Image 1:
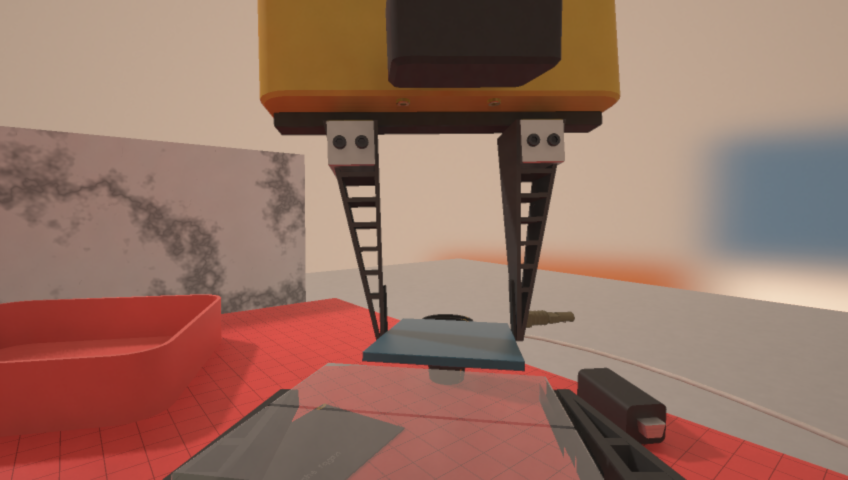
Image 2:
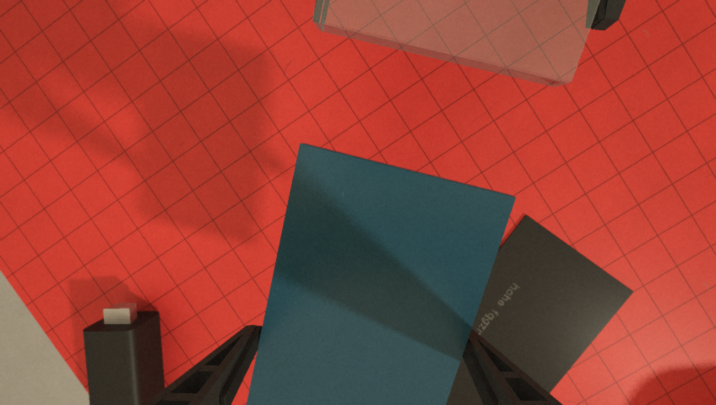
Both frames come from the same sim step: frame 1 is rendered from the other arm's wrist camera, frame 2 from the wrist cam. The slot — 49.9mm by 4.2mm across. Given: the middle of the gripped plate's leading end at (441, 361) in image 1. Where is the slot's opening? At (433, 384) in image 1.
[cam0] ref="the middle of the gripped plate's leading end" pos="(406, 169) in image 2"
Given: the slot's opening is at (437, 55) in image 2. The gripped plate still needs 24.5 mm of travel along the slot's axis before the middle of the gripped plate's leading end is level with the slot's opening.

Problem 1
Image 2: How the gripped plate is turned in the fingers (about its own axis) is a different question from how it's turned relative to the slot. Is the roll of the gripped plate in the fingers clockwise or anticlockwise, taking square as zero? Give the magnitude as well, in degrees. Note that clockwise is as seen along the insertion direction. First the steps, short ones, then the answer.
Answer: Across its leading end, its midline runs from (301, 142) to (513, 195)
Square in the fingers, that would run from (299, 143) to (511, 194)
So it's rolled about 4° anticlockwise
Answer: anticlockwise, 4°
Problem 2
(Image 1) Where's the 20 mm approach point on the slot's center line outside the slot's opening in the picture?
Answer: (440, 363)
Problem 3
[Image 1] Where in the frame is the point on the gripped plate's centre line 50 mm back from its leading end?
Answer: (451, 332)
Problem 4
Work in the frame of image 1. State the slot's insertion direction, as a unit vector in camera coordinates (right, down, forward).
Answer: [-0.12, -0.05, -0.99]
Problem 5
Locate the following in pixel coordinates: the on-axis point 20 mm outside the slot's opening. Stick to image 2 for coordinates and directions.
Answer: (412, 149)
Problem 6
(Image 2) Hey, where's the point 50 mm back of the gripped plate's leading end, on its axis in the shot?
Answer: (354, 361)
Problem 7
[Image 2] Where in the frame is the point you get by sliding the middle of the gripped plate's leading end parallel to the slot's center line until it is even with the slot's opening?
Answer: (437, 56)
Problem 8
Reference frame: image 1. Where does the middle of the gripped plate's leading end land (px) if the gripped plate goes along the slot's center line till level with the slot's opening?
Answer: (433, 386)
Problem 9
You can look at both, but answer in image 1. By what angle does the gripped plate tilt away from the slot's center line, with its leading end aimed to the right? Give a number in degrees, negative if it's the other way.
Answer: 0
